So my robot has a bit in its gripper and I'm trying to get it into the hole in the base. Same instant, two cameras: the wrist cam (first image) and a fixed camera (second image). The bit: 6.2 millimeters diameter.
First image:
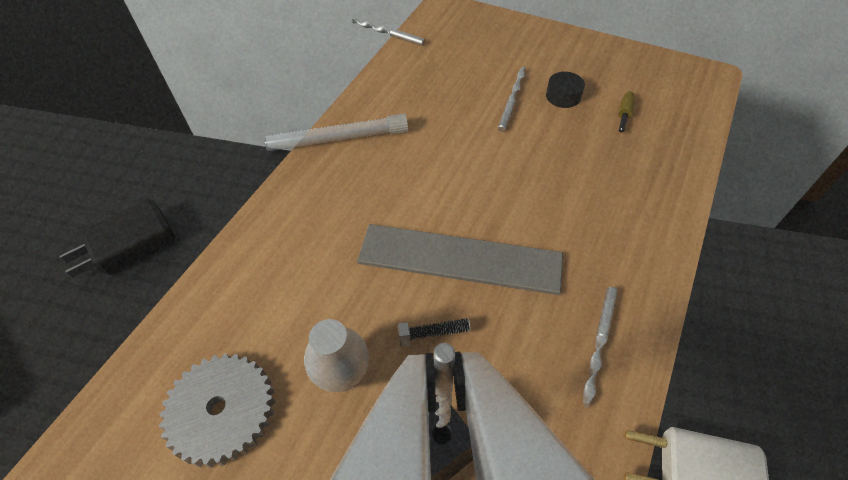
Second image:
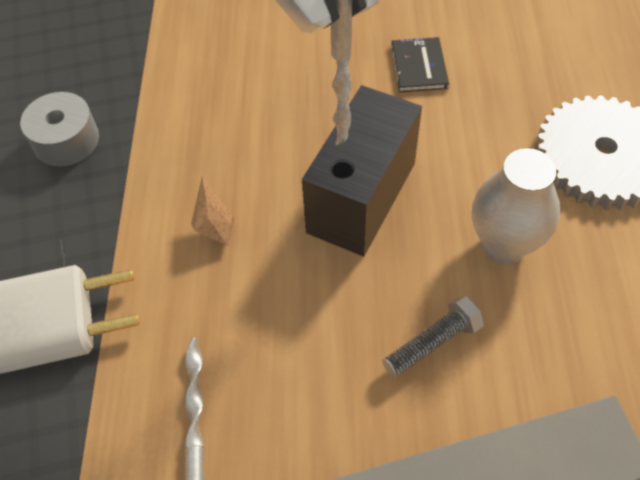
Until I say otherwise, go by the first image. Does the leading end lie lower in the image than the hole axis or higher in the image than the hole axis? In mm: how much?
0 mm
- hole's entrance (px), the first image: [442, 433]
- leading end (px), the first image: [442, 422]
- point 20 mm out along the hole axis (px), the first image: [442, 419]
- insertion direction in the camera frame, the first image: [0.02, 0.57, 0.82]
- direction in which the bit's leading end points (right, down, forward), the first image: [0.02, 0.57, 0.82]
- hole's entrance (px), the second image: [342, 168]
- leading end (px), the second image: [341, 139]
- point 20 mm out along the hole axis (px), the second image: [342, 132]
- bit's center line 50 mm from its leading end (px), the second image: [341, 25]
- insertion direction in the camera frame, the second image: [0.03, 0.53, 0.85]
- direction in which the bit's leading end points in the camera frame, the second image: [0.03, 0.53, 0.85]
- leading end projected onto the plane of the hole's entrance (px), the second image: [341, 168]
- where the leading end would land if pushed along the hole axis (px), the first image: [442, 433]
